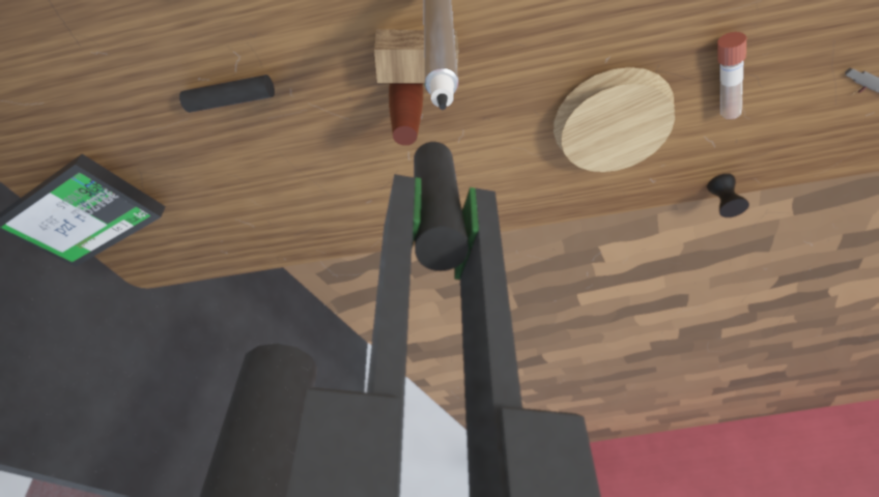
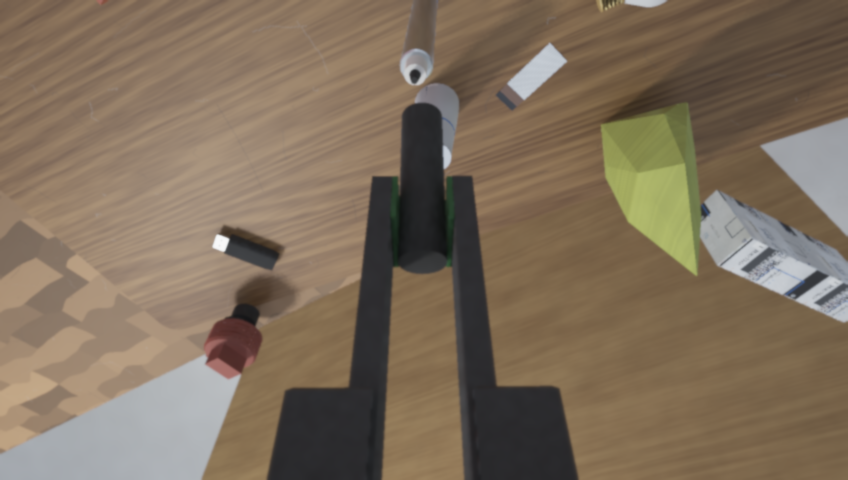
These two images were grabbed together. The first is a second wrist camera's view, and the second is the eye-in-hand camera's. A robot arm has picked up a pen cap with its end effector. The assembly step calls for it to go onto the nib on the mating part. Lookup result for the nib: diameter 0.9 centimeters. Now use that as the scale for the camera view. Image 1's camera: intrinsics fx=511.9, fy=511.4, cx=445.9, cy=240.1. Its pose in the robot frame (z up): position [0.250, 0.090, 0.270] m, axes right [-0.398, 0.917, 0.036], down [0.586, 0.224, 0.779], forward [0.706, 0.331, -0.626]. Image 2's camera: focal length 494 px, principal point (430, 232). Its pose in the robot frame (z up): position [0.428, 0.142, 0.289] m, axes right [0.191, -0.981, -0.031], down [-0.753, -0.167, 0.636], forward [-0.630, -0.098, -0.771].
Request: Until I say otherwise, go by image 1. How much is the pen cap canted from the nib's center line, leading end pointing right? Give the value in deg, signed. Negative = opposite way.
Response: -2
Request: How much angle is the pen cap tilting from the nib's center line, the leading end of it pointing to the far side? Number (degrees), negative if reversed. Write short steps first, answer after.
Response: Leading end at (433, 159)
50 mm back along its center line: (440, 242)
If it were straight, that would be at (436, 285)
The difference has a component of 35.4 px to the near side
At about 2.28 px/mm, that's 35.4 / 2.28 = 15.5 mm
Its tail end leans asin(15.5 / 50) = 18° that way, so its leading end points to the far side
=> +18
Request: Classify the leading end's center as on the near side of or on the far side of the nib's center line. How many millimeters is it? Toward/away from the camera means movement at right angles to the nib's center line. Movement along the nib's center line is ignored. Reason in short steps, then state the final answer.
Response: Image 1: leading end at (433, 159), nib at (442, 107)
Image 2: leading end at (421, 117), nib at (414, 80)
Let g be the gap along the axis, d the offset away from image 1's camera, and s the offset to the right in image 1
s ≈ -4.0 mm
In image 1 it looks 16.6 mm out along the axis: 0.6 g + 0.8 d + 0.01 s = 16.6
In image 2 it looks 10.7 mm out along the axis: 0.39 g - 0.85 d + 0.35 s = 10.7
Solving: g = 29.0 mm, d = -0.9 mm
=> near side, 0.9 mm
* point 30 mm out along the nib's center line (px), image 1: (445, 162)
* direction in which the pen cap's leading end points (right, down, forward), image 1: [-0.06, -0.54, 0.84]
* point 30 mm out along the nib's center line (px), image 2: (408, 118)
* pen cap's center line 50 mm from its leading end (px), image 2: (422, 251)
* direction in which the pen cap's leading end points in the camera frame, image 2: [-0.01, -0.84, 0.54]
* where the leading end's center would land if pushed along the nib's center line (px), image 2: (425, 80)
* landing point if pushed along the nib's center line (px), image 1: (431, 105)
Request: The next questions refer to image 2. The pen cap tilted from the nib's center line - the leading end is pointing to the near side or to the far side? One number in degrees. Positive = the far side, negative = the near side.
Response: -18
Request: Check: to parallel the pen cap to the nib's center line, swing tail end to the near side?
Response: yes
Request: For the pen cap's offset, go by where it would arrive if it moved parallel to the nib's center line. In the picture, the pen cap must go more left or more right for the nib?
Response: More left
